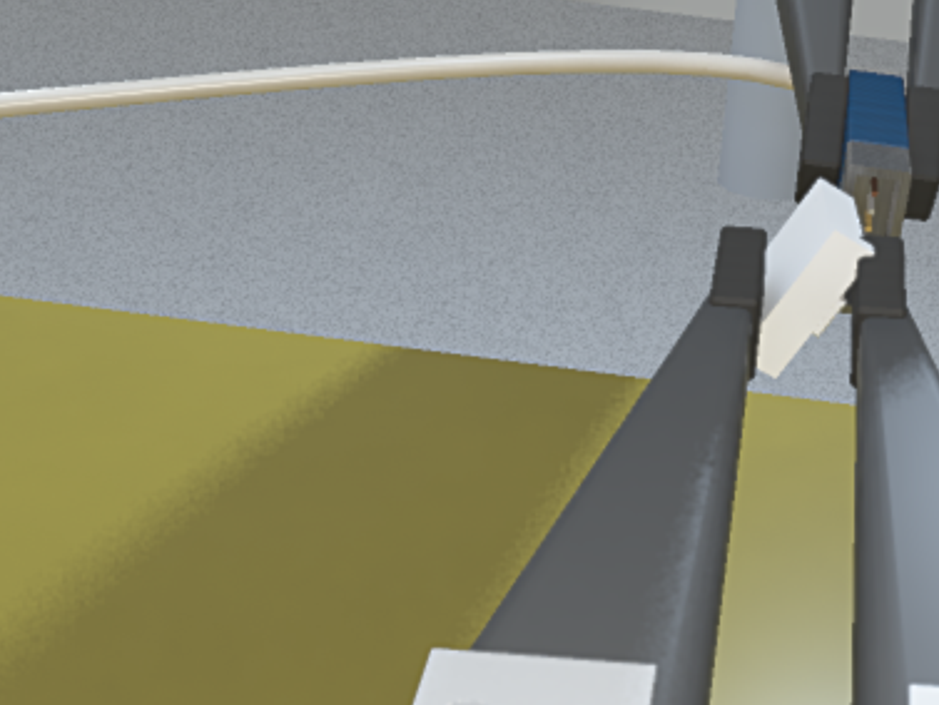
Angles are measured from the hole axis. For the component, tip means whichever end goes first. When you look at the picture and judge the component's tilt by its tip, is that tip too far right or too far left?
The tip is too far left.

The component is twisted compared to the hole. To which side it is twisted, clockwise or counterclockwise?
Clockwise

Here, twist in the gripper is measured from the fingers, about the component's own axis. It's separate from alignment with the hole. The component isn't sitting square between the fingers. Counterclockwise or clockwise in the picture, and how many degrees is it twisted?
Clockwise, 32°

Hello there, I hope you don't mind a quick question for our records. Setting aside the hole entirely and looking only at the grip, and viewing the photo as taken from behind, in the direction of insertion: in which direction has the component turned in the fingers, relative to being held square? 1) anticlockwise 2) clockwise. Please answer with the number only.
2

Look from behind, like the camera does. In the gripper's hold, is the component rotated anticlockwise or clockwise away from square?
It's rotated clockwise by 32 degrees.

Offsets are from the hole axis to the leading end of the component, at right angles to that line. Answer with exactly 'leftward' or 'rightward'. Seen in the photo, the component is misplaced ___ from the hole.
leftward

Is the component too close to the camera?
Yes.

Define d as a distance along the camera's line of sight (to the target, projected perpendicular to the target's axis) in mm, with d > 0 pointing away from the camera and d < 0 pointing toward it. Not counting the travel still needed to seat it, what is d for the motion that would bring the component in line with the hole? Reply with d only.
2.0
